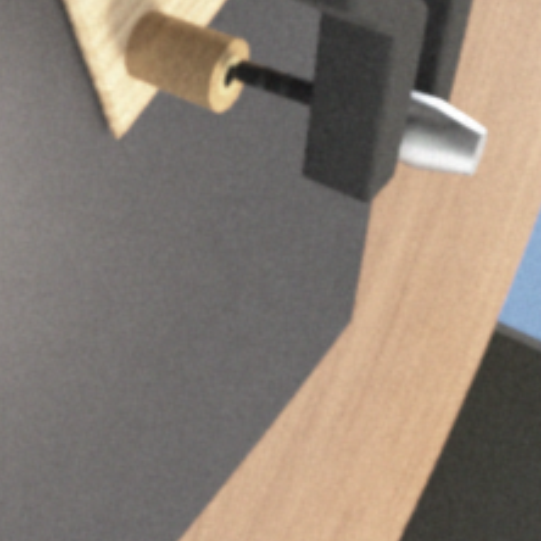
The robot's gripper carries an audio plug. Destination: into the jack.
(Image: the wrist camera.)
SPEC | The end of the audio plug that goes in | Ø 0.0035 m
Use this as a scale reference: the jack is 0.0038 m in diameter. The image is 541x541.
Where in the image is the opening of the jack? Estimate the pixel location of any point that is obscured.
[229, 75]

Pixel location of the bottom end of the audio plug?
[236, 69]

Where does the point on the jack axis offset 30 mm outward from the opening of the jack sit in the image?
[417, 148]

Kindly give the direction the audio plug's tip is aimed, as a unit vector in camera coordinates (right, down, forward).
[-0.80, -0.33, 0.50]

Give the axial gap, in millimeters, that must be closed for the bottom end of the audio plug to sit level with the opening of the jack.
1 mm

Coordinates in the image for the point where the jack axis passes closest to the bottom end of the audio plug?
[237, 78]

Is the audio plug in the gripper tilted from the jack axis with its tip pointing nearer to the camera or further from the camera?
Nearer

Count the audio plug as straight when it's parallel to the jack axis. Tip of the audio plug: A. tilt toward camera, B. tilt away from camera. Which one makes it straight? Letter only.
B

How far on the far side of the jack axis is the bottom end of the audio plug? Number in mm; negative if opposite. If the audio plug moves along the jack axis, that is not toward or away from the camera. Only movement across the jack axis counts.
-1

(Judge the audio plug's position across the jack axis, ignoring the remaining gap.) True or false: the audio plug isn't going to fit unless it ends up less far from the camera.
False
